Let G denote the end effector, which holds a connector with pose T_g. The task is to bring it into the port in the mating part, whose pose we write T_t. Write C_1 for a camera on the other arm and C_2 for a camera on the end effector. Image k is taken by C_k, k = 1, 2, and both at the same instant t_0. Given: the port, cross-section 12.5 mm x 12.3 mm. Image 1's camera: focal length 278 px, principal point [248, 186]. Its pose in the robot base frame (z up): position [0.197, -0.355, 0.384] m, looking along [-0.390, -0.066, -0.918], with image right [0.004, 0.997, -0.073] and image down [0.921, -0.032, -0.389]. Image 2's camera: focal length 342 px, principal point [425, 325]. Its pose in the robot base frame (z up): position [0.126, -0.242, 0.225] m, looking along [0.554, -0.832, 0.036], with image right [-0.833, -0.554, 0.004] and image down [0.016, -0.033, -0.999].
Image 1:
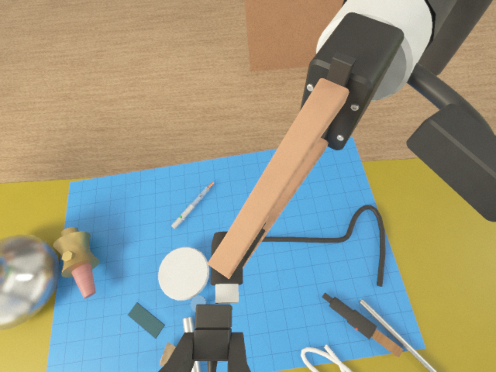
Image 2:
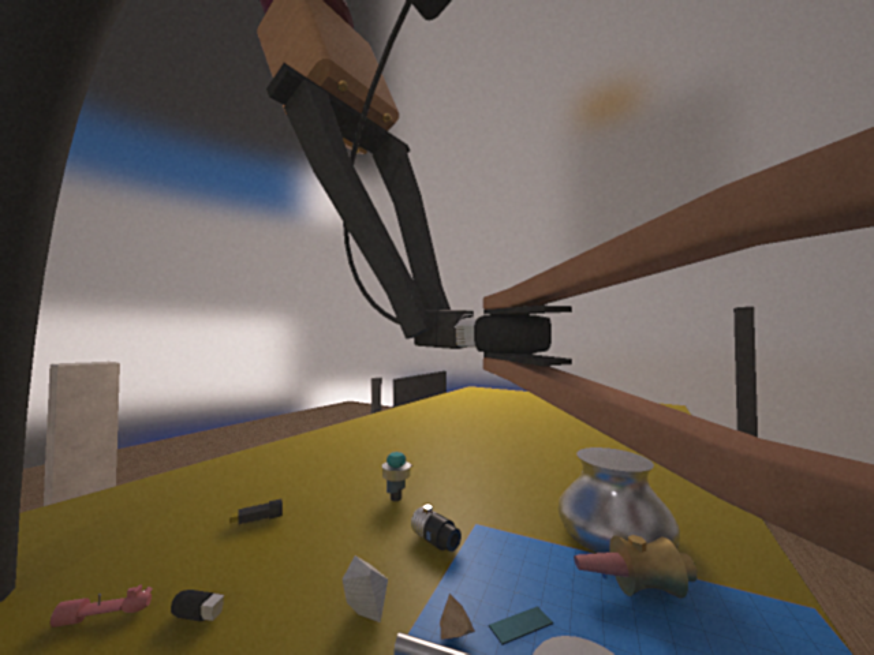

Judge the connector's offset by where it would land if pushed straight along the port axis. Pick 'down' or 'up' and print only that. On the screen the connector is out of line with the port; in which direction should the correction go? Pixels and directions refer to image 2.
up
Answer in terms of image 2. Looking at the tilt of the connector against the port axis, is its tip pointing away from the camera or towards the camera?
Towards
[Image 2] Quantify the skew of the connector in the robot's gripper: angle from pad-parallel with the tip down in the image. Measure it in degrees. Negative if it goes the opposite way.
0
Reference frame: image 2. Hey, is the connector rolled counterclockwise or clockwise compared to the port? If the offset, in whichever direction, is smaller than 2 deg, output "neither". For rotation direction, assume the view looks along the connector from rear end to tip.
Counterclockwise
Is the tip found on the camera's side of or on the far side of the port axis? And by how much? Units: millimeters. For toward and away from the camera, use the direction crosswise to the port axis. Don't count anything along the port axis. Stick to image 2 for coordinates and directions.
Camera's side, 5.8 mm
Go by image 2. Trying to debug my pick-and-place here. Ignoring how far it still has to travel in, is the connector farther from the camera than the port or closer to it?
Closer
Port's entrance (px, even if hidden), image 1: [215, 305]
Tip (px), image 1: [226, 303]
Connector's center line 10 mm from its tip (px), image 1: [226, 283]
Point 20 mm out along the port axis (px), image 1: [216, 265]
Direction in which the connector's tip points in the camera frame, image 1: [0.03, 0.91, -0.41]
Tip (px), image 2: [462, 333]
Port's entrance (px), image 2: [466, 329]
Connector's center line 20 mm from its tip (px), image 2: [505, 333]
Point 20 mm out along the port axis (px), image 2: [508, 331]
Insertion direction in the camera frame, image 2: [-0.83, -0.04, 0.55]
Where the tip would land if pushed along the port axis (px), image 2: [460, 332]
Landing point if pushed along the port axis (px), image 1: [226, 305]
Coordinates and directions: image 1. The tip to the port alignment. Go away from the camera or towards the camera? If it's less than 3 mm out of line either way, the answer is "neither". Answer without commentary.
neither
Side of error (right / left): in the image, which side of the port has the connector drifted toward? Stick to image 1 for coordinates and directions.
Right
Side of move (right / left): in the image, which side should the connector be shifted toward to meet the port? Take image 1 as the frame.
Left
